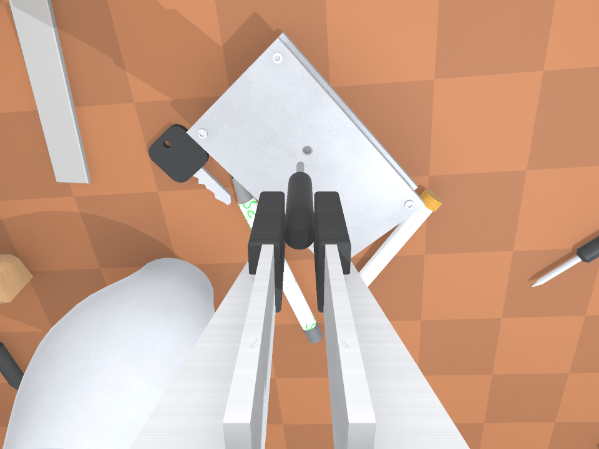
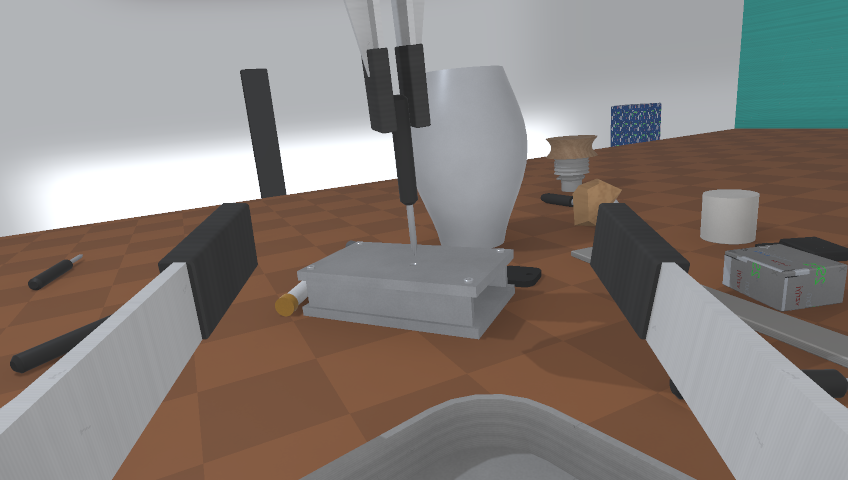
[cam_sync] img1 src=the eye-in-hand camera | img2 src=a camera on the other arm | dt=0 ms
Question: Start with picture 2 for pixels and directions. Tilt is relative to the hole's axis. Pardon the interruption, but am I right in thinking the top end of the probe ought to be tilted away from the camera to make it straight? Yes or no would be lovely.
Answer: Yes

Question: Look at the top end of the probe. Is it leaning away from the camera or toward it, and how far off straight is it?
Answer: Toward the camera, 6 degrees

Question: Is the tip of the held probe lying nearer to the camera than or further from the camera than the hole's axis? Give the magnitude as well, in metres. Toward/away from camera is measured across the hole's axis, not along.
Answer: 0.0053 m further

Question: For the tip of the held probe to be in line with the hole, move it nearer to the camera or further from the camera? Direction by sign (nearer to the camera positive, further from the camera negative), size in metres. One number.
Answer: 0.0053

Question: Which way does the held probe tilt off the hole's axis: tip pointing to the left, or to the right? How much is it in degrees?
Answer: 1 degree right
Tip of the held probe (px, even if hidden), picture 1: [300, 162]
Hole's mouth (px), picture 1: [307, 150]
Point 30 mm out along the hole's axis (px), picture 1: [304, 175]
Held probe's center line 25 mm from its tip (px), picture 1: [300, 178]
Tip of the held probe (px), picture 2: [415, 256]
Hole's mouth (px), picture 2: [413, 264]
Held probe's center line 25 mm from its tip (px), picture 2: [410, 212]
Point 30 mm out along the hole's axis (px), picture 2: [408, 209]
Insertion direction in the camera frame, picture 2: [0.08, 0.96, 0.26]
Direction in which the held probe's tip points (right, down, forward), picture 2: [0.09, 0.93, 0.37]
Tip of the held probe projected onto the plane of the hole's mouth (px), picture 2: [415, 261]
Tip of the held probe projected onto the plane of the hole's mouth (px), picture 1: [300, 160]
